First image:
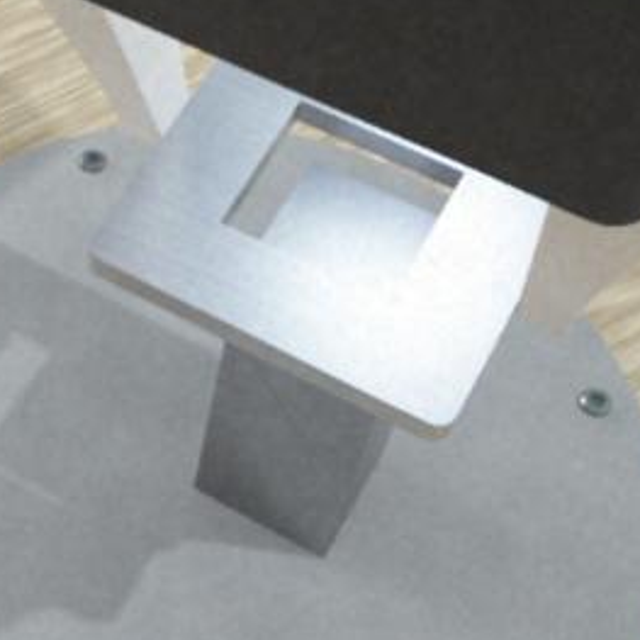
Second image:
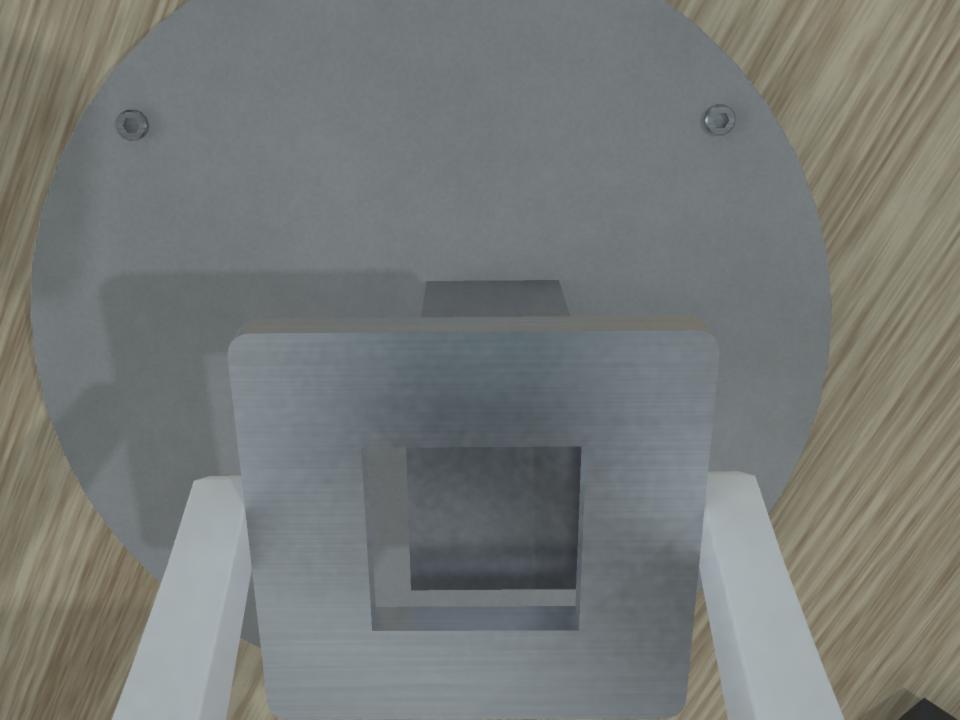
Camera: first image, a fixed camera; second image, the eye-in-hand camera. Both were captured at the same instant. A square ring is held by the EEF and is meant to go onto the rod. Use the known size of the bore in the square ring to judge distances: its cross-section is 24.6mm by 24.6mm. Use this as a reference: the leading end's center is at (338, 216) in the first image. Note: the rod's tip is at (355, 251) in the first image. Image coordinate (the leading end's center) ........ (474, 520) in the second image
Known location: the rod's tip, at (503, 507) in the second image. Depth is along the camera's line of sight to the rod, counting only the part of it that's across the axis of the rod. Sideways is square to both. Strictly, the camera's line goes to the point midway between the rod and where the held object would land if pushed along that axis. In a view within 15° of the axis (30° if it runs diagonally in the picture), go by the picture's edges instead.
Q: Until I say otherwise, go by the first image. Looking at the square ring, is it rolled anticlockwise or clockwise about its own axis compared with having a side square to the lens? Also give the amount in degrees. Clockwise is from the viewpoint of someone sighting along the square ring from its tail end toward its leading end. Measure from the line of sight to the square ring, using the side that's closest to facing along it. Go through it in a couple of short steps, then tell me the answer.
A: Across its leading end, its midline runs from (172, 140) to (519, 299)
Square to the camera, that would run from (155, 172) to (532, 263)
So it's rolled about 14° clockwise
Final answer: clockwise, 14°
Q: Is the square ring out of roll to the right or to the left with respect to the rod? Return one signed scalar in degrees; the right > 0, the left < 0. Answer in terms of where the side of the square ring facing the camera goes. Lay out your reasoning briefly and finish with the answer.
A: Across its leading end, its midline runs from (172, 140) to (519, 299)
Matched to the rod, that would run from (172, 140) to (519, 300)
So it's rolled about 0°
Final answer: 0
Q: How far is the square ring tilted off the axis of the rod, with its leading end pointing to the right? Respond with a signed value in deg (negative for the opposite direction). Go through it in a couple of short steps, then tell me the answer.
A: Leading end at (338, 216)
10 mm back along its center line: (349, 173)
If it were straight, that would be at (351, 171)
The difference has a component of 1.3 px to the left
At about 7.76 px/mm, that's 1.3 / 7.76 = 0.2 mm
Its tail end leans asin(0.2 / 10) = 1° that way, so its leading end points to the right
Final answer: +1
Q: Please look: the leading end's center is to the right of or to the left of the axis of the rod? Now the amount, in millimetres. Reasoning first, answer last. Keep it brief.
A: Leading end at (338, 216), rod at (355, 251)
Gap along the axis ≈ 4.6 mm
Pushed straight on, it lands at (333, 236)
Its miss has a component of 25.0 px to the left
Scale that way ≈ 7.43 px/mm
Offset = 25.0 / 7.43 = 3.4 mm
Final answer: left, 3.4 mm
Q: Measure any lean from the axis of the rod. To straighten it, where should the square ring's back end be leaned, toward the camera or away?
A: It should be leaned away from the camera.
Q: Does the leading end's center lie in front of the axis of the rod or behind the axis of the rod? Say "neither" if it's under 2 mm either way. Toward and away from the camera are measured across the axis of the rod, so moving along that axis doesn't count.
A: neither
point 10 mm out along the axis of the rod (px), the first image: (368, 207)
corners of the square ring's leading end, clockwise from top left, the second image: (234, 317), (711, 314), (677, 692), (276, 693)
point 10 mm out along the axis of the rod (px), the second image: (506, 550)
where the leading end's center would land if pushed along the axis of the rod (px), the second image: (474, 502)
